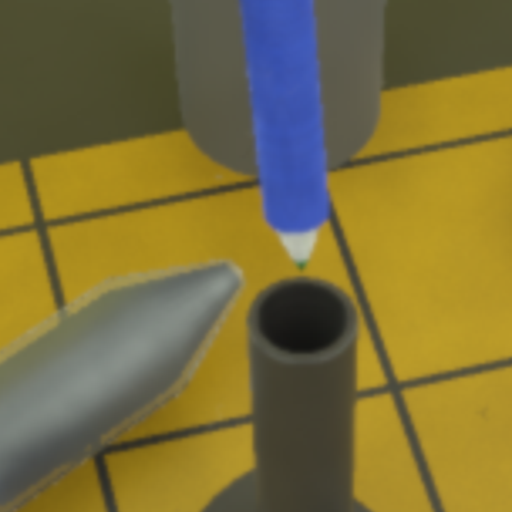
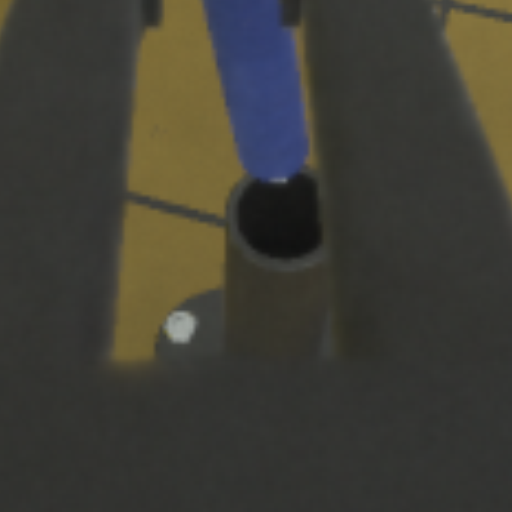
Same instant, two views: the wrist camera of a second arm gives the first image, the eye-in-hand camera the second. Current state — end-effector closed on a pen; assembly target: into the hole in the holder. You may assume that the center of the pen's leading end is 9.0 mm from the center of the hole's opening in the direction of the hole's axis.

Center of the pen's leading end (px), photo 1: (301, 268)
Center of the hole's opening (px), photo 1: (302, 317)
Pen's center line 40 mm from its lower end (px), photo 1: (278, 21)
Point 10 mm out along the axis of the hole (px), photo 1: (301, 270)
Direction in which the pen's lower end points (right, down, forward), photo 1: [0.05, 0.62, 0.79]
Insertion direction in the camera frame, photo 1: [-0.01, 0.55, 0.84]
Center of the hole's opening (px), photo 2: (285, 214)
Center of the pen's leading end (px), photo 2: (279, 182)
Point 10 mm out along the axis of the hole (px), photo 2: (288, 183)
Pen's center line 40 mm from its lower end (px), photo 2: (250, 25)
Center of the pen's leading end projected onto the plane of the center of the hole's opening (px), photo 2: (277, 210)
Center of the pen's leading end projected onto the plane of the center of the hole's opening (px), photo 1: (302, 311)
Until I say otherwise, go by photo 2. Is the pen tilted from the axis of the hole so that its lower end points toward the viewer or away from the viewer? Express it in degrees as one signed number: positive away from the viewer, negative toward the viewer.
1
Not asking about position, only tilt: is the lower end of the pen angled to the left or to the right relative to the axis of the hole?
Right
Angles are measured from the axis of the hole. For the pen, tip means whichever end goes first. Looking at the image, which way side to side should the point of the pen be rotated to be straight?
Left
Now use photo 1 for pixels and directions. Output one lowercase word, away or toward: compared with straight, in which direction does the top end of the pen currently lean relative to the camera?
away
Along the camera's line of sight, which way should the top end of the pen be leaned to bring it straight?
Toward the camera
